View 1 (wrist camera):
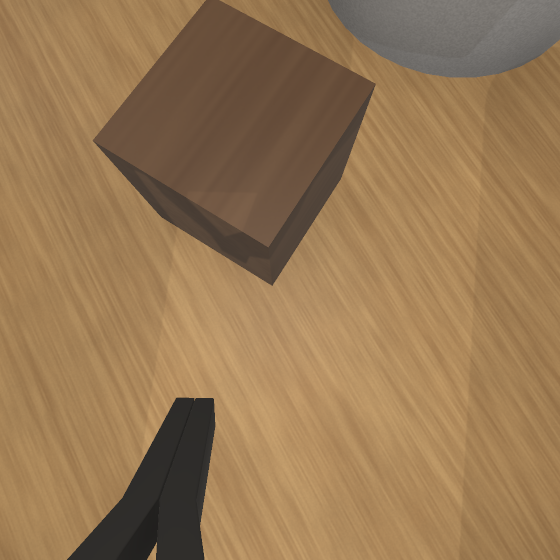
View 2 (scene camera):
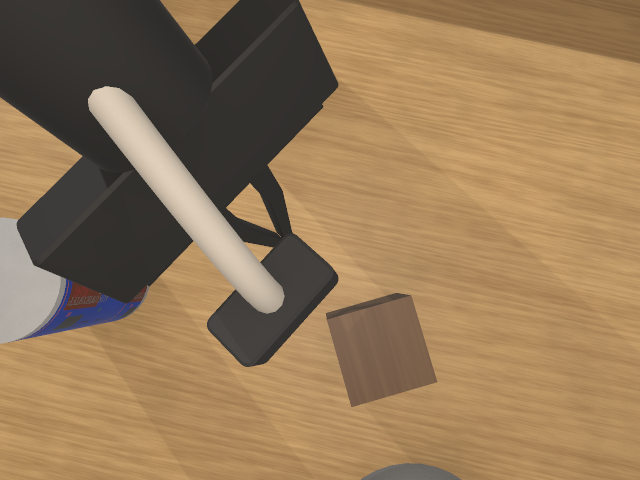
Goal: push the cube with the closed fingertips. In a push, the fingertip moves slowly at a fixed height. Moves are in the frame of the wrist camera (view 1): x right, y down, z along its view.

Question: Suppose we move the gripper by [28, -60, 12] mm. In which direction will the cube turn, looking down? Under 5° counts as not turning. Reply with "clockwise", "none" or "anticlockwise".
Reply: anticlockwise

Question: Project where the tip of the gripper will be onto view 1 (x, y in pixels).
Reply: [296, 201]

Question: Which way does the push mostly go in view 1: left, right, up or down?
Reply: up

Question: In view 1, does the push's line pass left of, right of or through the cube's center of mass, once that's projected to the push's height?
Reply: Right of it
